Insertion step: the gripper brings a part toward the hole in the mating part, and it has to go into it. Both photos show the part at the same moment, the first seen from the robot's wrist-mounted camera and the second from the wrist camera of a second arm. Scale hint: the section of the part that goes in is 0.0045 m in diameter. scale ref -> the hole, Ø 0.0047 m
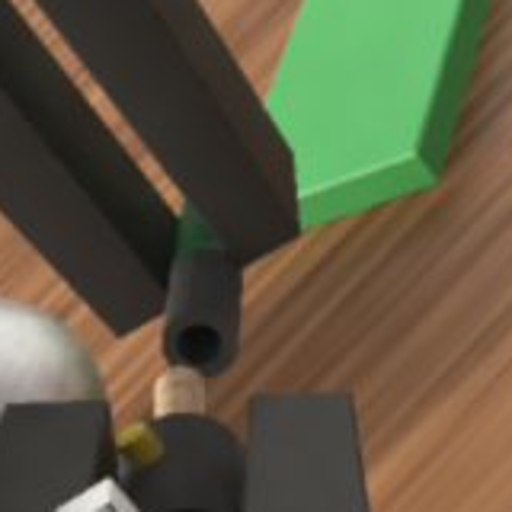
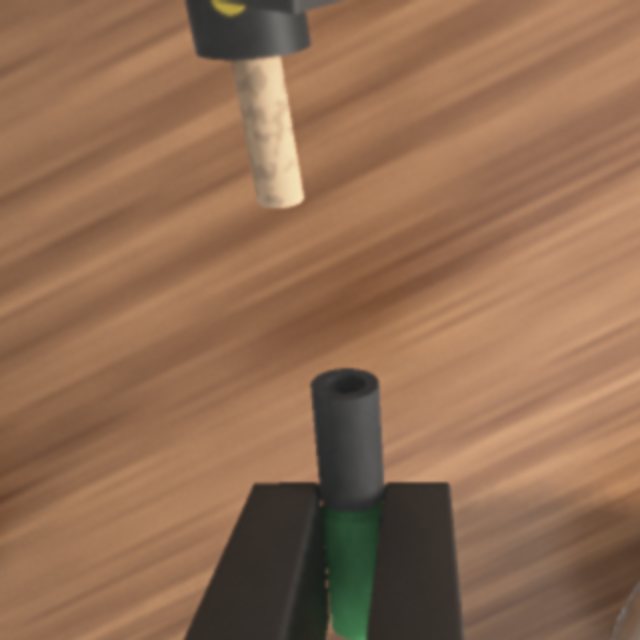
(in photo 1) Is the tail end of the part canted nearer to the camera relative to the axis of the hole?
yes
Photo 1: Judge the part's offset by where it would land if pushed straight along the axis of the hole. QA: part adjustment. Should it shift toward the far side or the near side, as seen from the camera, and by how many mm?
Far side, 8.0 mm
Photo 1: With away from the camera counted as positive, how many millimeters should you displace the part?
8.0 mm
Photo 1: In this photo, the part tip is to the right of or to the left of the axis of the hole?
left
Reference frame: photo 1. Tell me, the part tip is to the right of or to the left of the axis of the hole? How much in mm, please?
1.3 mm left
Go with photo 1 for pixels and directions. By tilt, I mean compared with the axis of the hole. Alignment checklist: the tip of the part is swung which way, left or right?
left
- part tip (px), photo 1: [180, 388]
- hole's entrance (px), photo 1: [199, 344]
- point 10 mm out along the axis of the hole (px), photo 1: [194, 391]
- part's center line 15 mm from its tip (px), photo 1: [184, 471]
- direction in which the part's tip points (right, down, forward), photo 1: [-0.18, -0.51, 0.84]
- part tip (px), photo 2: [281, 201]
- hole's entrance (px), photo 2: [345, 383]
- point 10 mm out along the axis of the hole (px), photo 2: [339, 304]
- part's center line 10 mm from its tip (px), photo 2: [262, 97]
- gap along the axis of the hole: 24.1 mm
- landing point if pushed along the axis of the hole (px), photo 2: [301, 413]
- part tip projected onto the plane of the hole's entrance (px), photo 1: [195, 273]
